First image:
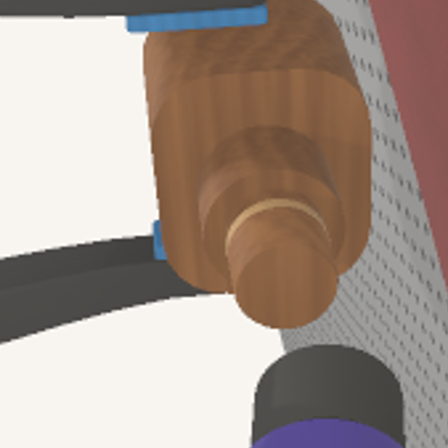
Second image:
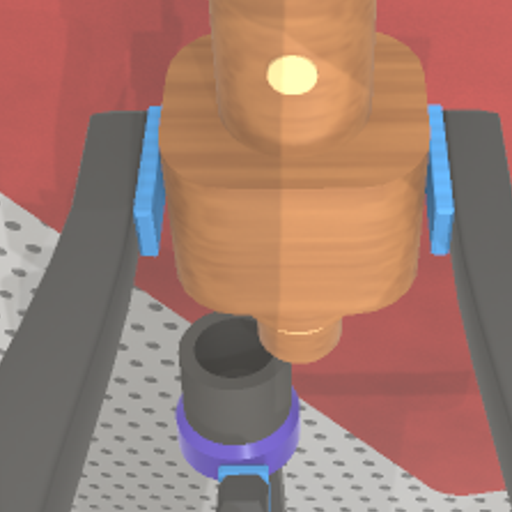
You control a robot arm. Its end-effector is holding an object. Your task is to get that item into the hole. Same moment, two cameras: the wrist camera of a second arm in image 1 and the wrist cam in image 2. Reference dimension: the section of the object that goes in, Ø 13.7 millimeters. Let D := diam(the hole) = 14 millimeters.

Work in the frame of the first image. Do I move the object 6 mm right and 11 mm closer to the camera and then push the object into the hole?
No. That move goes the wrong way. Swing the object's rear end 9.1 degrees right, pivoting on its tip. Shift the object 6 mm right and 11 mm farther from the camera. Then slide it straight in.
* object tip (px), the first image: [286, 288]
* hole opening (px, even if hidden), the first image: [328, 403]
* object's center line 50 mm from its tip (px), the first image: [247, 105]
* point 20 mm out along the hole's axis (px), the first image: [330, 311]
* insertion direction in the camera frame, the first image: [0.00, 0.71, -0.71]
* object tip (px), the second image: [300, 329]
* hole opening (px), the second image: [234, 347]
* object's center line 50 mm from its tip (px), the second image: [295, 104]
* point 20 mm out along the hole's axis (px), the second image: [230, 259]
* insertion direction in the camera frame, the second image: [-0.02, 0.81, 0.58]
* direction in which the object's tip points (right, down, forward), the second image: [-0.01, 0.71, 0.71]
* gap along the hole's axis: 10 mm
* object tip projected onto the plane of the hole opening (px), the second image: [300, 370]
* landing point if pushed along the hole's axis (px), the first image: [284, 333]
